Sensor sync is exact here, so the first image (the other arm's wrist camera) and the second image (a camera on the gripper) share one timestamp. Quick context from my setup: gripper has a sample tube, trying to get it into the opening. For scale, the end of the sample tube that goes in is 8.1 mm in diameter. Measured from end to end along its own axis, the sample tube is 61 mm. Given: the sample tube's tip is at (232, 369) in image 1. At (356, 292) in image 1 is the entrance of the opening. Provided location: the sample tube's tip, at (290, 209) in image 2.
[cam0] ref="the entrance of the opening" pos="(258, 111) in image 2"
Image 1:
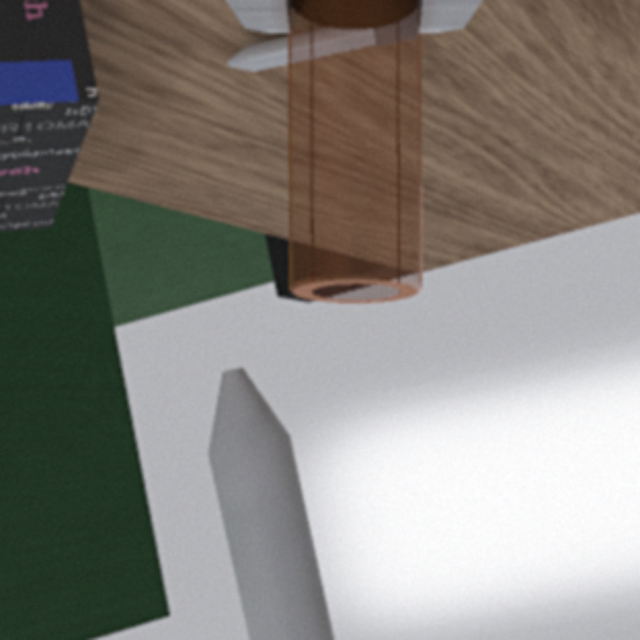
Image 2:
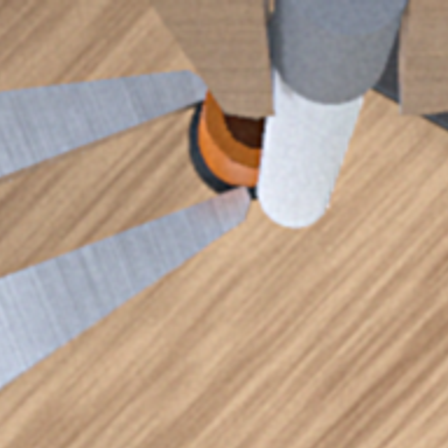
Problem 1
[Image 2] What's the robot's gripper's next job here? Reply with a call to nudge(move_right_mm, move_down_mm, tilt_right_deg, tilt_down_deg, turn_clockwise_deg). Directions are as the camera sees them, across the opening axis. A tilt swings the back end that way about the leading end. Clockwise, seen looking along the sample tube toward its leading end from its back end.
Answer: nudge(-3.0, -11.5, 1, 12, 0)
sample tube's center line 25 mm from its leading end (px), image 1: (288, 623)
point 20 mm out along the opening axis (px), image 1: (357, 498)
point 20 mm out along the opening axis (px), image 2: (270, 86)
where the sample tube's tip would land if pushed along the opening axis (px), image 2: (284, 212)
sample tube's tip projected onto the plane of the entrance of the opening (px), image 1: (232, 290)
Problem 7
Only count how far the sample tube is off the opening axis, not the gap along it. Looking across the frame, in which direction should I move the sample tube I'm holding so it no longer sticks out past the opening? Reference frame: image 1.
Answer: To the right.
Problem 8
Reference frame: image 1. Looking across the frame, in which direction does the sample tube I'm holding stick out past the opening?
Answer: To the left.
